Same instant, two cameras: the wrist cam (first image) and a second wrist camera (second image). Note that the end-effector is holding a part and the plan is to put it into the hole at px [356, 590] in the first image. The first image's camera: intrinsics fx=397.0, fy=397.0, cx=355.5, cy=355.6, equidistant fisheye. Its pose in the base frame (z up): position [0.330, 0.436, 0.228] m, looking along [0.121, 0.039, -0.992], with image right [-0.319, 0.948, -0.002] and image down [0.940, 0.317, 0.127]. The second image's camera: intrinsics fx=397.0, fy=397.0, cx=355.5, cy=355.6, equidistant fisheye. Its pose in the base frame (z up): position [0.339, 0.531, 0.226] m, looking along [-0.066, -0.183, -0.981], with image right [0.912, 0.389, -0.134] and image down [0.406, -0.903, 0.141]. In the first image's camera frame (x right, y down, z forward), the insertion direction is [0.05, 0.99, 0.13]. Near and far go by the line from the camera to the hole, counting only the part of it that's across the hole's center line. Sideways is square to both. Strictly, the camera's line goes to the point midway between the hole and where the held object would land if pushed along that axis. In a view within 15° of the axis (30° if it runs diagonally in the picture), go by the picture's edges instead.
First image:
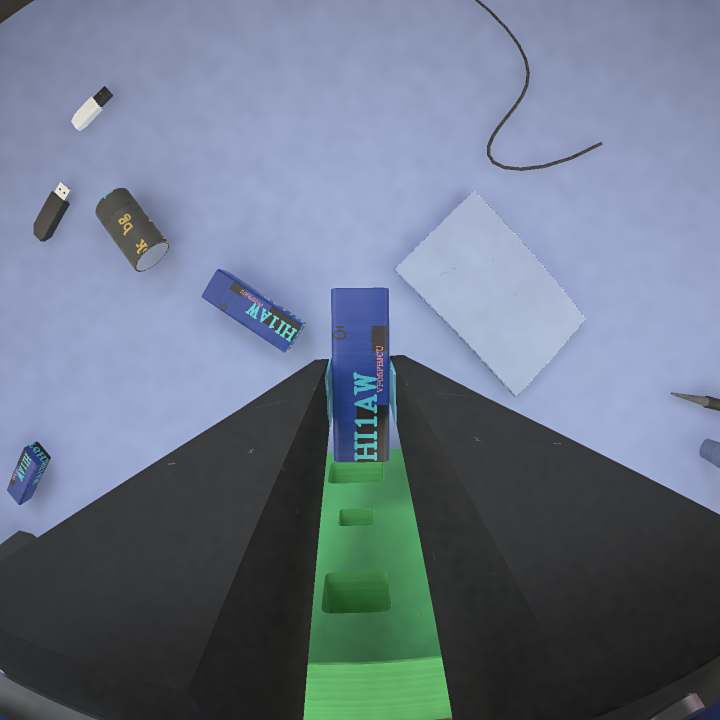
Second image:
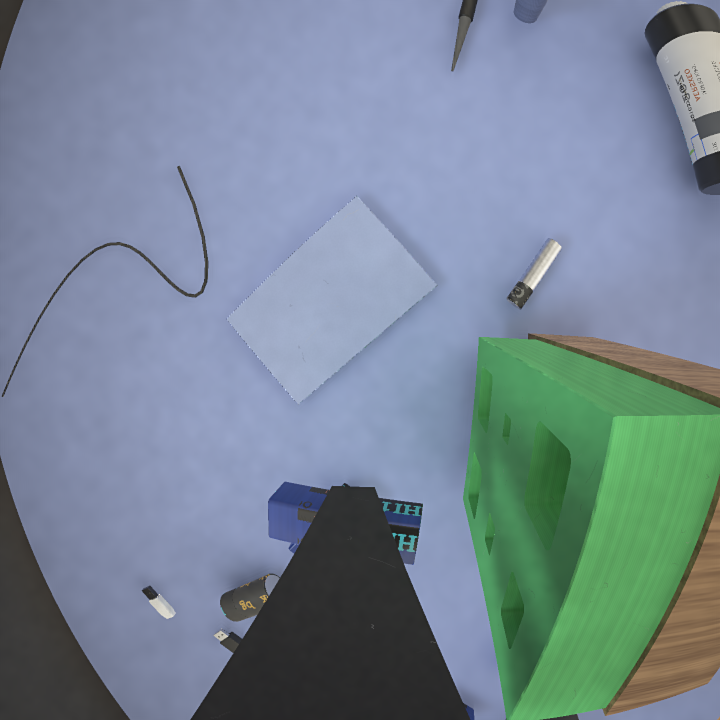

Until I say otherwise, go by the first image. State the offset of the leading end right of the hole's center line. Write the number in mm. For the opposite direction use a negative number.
4.3
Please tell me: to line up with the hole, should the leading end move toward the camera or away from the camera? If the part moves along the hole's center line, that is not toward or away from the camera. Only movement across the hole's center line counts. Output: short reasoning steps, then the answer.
The first image: leading end at (361, 454), hole at (356, 590)
The second image: leading end at (418, 533), hole at (511, 610)
Let g be the gap along the axis, d the offset away from the first image's camera, and s the offset to the right in the first image
s ≈ 4.3 mm
In the first image it looks 47.5 mm out along the axis: 0.75 g + 0.66 d - 0.02 s = 47.5
In the second image it looks -29.8 mm across the axis (down is positive): -0.68 d - 0.73 s = -29.8
Solving: g = 28.9 mm, d = 39.2 mm
Answer: Toward
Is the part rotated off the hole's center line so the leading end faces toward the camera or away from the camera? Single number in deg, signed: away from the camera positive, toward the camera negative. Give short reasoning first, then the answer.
If it were straight, the part would be seen about 69° from end-on
It's seen about 73° from end-on
Its tail end leans 73 - 69 = 4° away from the camera, so its leading end points toward the camera
Answer: -4
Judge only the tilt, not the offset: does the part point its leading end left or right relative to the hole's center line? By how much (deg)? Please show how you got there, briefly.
Leading end at (361, 454)
50 mm back along its center line: (360, 311)
If it were straight, that would be at (353, 311)
The difference has a component of 6.6 px right
At about 2.97 px/mm, that's 6.6 / 2.97 = 2.2 mm
Its tail end leans asin(2.2 / 50) = 3° that way, so its leading end points left
Answer: 3° left
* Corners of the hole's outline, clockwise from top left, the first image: (325, 572), (387, 569), (391, 611), (320, 613)
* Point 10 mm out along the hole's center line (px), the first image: (354, 565)
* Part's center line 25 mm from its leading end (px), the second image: (354, 524)
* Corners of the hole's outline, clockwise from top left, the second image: (512, 568), (525, 609), (509, 652), (500, 611)
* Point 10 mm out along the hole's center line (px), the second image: (480, 611)
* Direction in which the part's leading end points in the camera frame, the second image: [0.98, 0.10, -0.20]
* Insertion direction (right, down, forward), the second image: [0.99, 0.04, -0.13]
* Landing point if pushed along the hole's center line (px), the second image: (493, 535)
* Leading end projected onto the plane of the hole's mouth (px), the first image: (365, 524)
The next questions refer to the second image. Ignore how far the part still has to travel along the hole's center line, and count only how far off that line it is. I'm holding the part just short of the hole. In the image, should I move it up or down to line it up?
down
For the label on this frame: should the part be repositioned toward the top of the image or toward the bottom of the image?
Bottom
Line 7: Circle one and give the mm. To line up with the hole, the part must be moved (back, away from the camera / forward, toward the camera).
Forward, toward the camera, 28.5 mm
